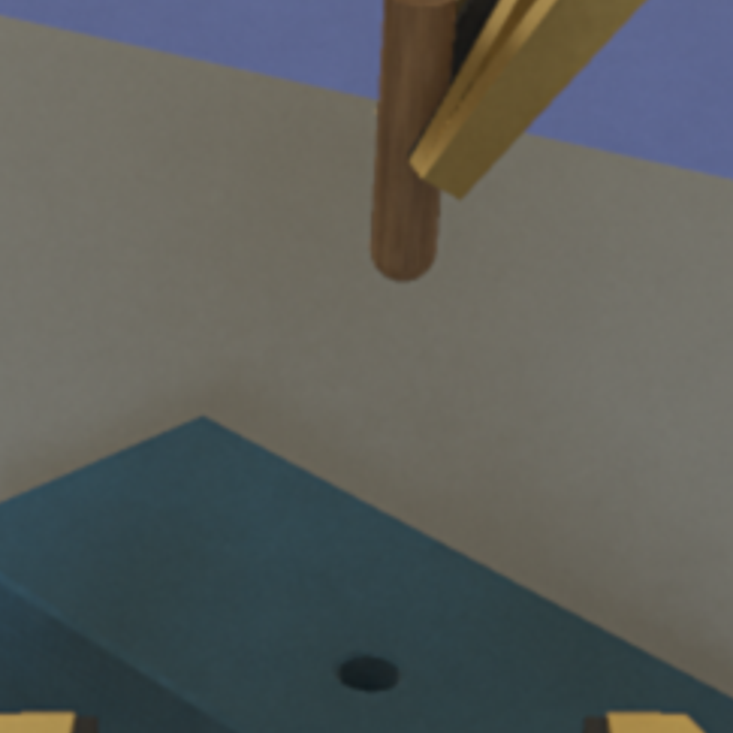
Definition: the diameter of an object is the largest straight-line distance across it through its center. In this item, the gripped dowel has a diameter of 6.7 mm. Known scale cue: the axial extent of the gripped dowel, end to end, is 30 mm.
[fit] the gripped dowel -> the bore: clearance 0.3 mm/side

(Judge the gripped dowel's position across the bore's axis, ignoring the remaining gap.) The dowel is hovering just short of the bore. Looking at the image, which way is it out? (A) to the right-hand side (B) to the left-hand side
A
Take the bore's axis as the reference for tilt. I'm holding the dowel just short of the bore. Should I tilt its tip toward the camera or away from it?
Toward the camera.
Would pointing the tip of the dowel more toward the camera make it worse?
No
